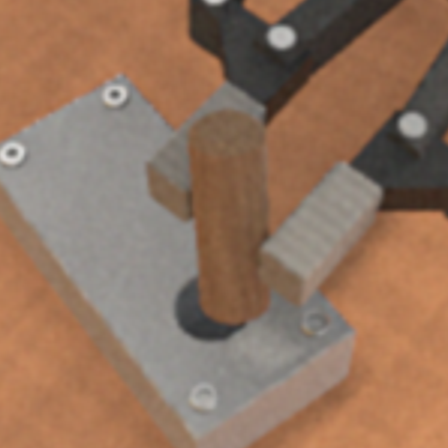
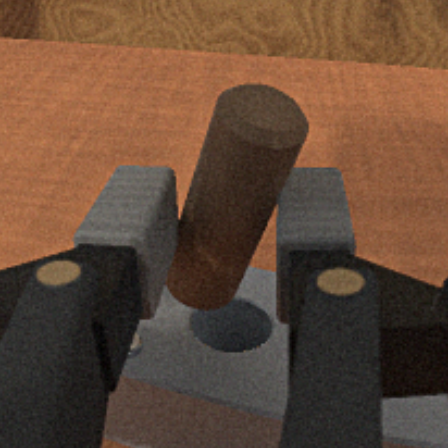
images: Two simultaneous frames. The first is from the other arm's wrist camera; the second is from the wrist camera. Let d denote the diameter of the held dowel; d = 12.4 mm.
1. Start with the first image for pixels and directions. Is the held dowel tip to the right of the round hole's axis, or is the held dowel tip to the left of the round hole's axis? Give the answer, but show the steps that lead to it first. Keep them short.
Tip at [236, 305], round hole at [212, 306]
Gap along the axis ≈ 7.9 mm
Pushed straight in, it lands at [235, 325]
Its miss has a component of 23.3 px right
Scale that way ≈ 5.51 px/mm
Offset = 23.3 / 5.51 = 4.2 mm
=> Right
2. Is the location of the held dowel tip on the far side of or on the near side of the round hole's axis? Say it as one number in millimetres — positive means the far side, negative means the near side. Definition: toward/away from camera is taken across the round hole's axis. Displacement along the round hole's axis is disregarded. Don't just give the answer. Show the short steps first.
The first image: tip at [236, 305], round hole at [212, 306]
The second image: tip at [198, 284], round hole at [232, 323]
Let g be the gap along the axis, d the offset away from the first image's camera, and s the offset to the right in the first image
s ≈ 4.2 mm
In the first image it looks 0.1 mm out along the axis: 0.47 g + 0.88 d - 0.02 s = 0.1
In the second image it looks 6.2 mm out along the axis: 0.74 g - 0.53 d - 0.41 s = 6.2
Solving: g = 7.9 mm, d = -4.0 mm
=> -4.0
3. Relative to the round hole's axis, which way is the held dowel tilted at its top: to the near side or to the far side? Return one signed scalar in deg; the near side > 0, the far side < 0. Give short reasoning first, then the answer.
If it were straight, the held dowel would be seen about 28° from end-on
It's seen about 47° from end-on
Its top leans 47 - 28 = 19° to the far side, so its tip points to the near side
=> -19
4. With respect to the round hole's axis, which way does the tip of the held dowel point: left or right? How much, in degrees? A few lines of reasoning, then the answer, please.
Tip at [236, 305]
30 mm back along its center line: [228, 168]
If it were straight, that would be at [236, 215]
The difference has a component of 7.0 px left
At about 6.38 px/mm, that's 7.0 / 6.38 = 1.1 mm
Its top leans asin(1.1 / 30) = 2° that way, so its tip points right
=> 2° right
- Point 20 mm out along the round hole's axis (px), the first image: [210, 251]
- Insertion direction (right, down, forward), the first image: [0.04, 0.61, 0.79]
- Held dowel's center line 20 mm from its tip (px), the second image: [229, 204]
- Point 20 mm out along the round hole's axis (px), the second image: [236, 227]
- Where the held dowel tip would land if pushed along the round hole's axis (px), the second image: [198, 319]
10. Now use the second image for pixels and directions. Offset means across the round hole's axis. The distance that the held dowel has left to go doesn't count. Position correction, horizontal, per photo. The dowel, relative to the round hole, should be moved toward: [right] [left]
Right
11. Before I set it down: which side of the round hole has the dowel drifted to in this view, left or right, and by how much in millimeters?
Left, 5.7 millimeters
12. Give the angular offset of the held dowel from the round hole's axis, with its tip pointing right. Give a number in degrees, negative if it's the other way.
-13
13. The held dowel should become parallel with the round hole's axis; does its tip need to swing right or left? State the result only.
Right
